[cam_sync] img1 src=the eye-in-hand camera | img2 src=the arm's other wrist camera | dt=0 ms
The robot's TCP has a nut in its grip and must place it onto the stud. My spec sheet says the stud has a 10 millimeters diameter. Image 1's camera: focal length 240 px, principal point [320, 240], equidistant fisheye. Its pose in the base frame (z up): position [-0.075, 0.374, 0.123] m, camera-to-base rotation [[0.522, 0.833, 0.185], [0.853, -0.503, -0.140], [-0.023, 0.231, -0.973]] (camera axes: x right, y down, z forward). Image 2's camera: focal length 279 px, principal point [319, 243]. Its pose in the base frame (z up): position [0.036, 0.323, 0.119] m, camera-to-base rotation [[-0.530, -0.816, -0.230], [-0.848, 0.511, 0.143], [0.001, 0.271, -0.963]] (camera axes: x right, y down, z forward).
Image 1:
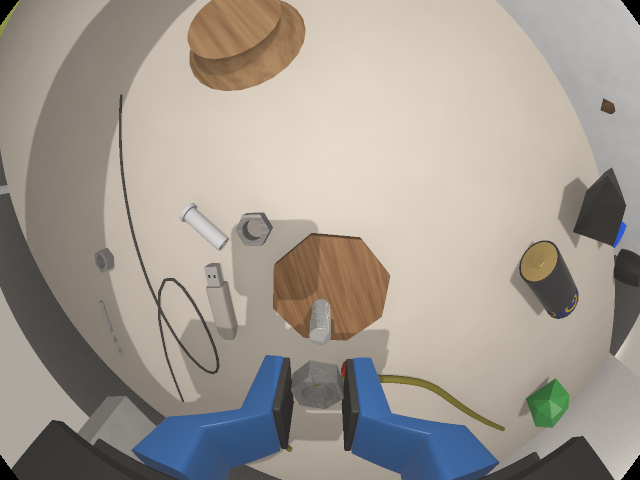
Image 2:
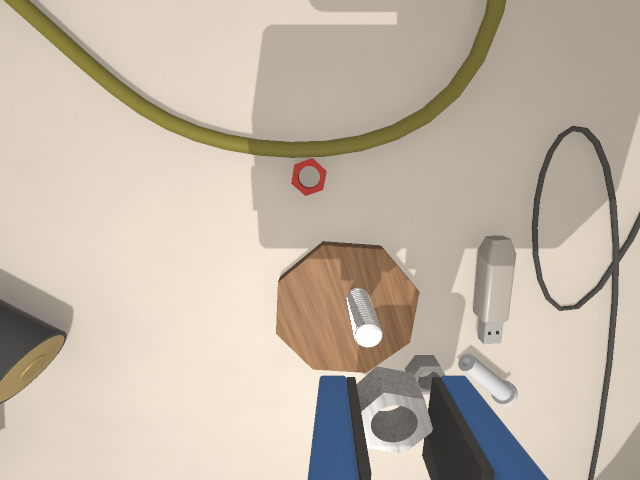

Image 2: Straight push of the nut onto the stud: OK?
Yes. It's lined up and straight, so guide it straight on.
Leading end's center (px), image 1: [318, 377]
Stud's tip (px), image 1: [320, 336]
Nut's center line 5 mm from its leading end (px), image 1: [318, 387]
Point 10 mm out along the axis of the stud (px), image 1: [319, 351]
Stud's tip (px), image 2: [368, 335]
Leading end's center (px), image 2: [385, 394]
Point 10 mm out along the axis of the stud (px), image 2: [374, 355]
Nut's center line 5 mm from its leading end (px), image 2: [390, 411]
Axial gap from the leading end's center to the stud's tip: 25 mm
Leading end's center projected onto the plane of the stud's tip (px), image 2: [368, 335]
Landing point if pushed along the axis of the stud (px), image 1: [320, 336]
